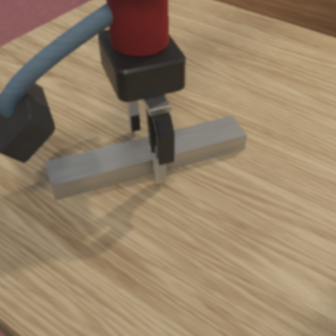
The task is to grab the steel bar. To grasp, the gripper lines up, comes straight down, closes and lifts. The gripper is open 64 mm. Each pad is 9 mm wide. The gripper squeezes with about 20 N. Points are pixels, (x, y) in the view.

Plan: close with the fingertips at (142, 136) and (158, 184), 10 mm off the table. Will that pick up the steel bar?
Yes
